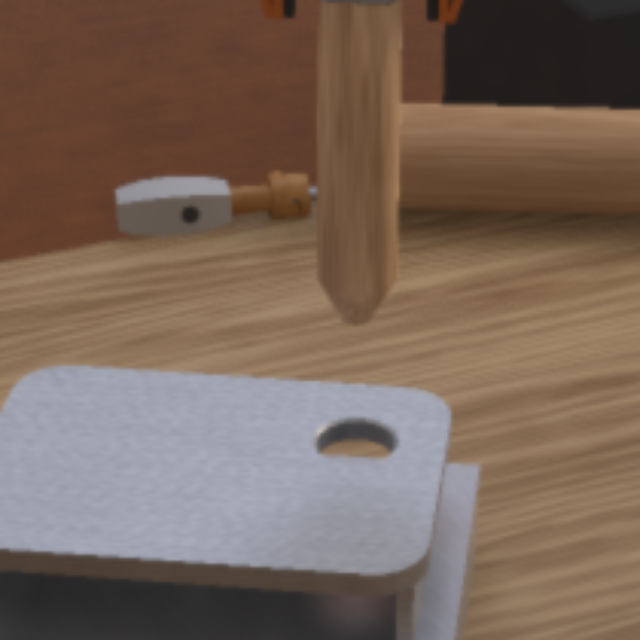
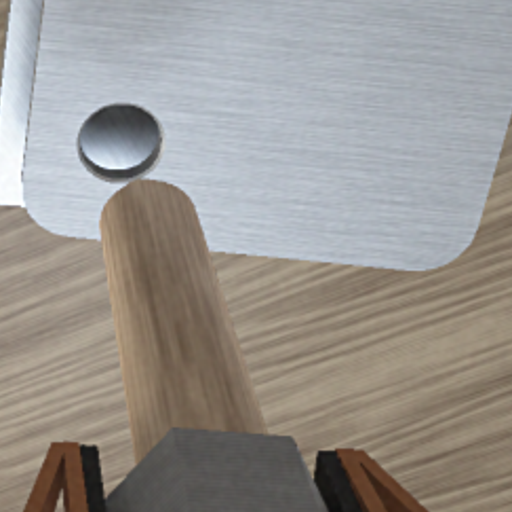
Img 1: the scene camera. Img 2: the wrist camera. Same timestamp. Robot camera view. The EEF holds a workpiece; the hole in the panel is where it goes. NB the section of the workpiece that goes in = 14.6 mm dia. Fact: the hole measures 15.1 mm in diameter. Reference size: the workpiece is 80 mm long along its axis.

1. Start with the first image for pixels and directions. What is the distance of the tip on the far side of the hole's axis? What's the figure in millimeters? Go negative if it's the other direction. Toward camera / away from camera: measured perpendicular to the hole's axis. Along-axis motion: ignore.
-4.5

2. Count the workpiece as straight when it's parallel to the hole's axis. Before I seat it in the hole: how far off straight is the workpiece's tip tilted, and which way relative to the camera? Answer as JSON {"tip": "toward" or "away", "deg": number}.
{"tip": "toward", "deg": 2}

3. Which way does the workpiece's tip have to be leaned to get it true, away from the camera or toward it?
Away

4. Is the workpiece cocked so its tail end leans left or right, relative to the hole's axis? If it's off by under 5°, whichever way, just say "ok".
ok
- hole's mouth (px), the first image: [355, 440]
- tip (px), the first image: [356, 317]
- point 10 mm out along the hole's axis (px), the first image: [356, 395]
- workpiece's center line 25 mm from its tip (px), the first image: [357, 194]
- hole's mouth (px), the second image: [121, 143]
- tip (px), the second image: [141, 194]
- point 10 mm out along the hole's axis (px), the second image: [126, 167]
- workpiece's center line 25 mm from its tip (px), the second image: [162, 284]
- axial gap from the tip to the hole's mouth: 29.5 mm
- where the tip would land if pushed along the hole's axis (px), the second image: [122, 120]
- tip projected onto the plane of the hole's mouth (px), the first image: [355, 453]

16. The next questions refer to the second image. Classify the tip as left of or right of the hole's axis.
right

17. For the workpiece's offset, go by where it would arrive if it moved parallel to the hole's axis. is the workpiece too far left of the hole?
no

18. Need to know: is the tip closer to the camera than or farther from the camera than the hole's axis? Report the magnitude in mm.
4.3 mm closer

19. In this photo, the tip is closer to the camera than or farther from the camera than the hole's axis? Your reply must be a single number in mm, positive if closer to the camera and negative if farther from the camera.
4.3
